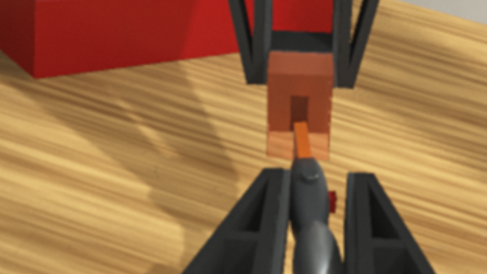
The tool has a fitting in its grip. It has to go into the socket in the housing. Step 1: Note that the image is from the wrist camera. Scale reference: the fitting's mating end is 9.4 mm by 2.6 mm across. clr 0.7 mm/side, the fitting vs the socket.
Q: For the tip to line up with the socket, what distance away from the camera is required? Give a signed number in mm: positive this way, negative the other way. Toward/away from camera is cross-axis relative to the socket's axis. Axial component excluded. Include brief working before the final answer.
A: Tip at [299, 138], socket at [299, 118]
Gap along the axis ≈ 4.8 mm
Pushed straight in, it lands at [299, 127]
Its miss has a component of 9.9 px away from the camera
Scale that way ≈ 4.05 px/mm
Offset = 9.9 / 4.05 = 2.4 mm
So: -2.4

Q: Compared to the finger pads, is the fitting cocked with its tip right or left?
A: Left

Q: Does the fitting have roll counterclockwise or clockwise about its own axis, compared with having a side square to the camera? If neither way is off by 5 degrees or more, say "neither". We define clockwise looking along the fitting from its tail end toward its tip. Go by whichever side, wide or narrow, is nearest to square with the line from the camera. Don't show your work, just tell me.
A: Clockwise

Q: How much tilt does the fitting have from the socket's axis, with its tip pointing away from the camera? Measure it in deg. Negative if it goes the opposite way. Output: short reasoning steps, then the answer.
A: Tip at [299, 138]
30 mm back along its center line: [313, 238]
If it were straight, that would be at [296, 220]
The difference has a component of 19.8 px away from the camera
At about 4.36 px/mm, that's 19.8 / 4.36 = 4.5 mm
Its tail end leans asin(4.5 / 30) = 9° that way, so its tip points towards the camera
So: -9

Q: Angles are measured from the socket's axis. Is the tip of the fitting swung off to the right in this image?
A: No.

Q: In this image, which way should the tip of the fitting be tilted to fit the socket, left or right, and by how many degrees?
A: Right, 6 degrees
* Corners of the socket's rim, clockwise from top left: [290, 95], [308, 96], [307, 139], [289, 139]
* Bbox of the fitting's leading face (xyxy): [292, 122, 305, 155]
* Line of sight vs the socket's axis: 28 degrees
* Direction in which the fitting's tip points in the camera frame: [-0.12, -0.68, 0.72]
